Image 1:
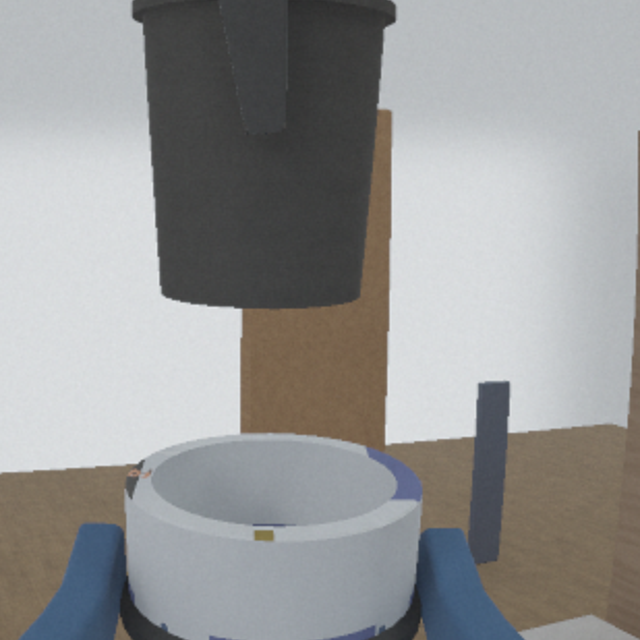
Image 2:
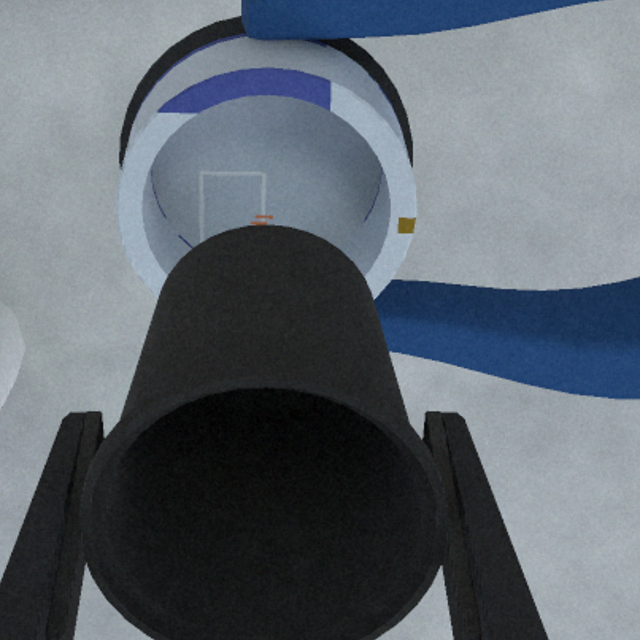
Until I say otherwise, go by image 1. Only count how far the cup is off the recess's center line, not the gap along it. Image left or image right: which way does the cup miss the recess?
Image left

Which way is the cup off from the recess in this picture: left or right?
left
